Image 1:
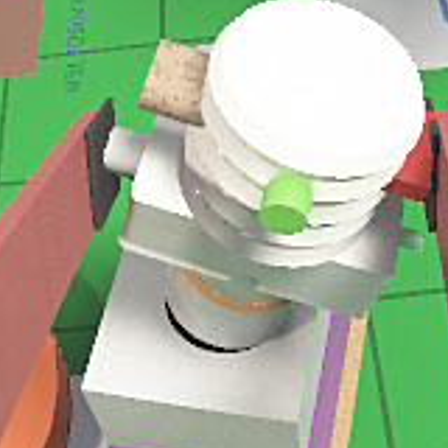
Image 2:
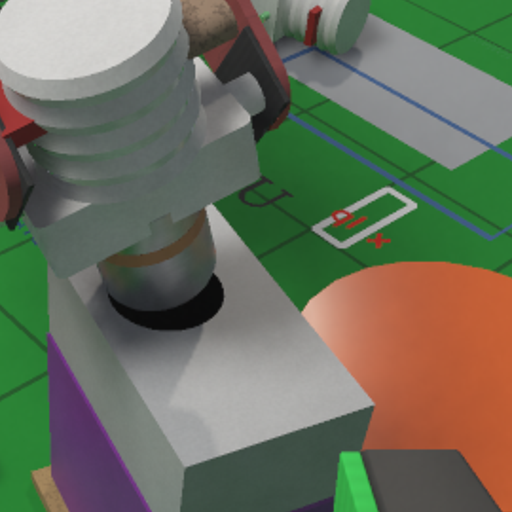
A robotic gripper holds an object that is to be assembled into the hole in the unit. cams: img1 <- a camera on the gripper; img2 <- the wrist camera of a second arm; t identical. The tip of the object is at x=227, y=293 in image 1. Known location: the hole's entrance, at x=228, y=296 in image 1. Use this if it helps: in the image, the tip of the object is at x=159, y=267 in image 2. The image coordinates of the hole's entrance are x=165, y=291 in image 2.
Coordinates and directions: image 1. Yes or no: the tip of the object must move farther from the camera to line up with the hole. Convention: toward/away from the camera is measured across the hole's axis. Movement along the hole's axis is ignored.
Yes
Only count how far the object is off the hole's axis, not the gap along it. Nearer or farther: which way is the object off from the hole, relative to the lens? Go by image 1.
Nearer
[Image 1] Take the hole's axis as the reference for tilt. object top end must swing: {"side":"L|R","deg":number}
{"side":"L","deg":17}
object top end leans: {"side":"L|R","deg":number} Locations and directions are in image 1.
{"side":"R","deg":17}
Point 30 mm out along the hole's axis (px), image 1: x=212, y=205
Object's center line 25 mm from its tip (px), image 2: x=133, y=183
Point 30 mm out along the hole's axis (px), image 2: x=175, y=172
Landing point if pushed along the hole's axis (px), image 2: x=158, y=285
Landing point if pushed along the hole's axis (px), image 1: x=229, y=307
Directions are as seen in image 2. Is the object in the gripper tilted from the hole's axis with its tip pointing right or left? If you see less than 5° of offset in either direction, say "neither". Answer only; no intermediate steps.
Right
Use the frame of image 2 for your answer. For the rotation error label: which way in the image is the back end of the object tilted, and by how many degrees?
Left, 14°
